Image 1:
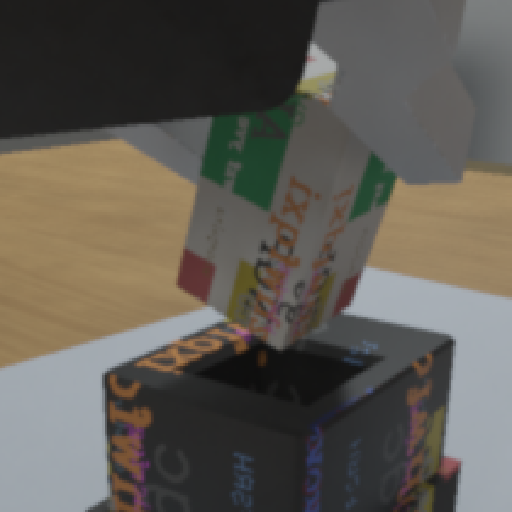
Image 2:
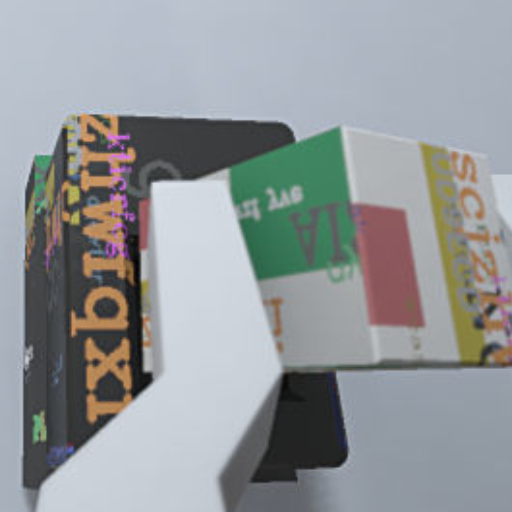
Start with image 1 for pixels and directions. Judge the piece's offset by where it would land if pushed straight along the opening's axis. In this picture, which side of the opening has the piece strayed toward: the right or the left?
It has strayed toward the left.
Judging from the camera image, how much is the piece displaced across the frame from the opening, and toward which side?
3 mm toward the left
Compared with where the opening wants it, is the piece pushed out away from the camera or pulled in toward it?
Pushed out
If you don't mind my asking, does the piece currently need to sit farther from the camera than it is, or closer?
closer
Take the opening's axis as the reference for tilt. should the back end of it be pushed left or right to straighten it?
left
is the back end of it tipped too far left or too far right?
right
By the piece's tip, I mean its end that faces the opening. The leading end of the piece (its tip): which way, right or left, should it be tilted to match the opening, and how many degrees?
Right, 13°
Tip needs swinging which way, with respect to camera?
Toward the camera.
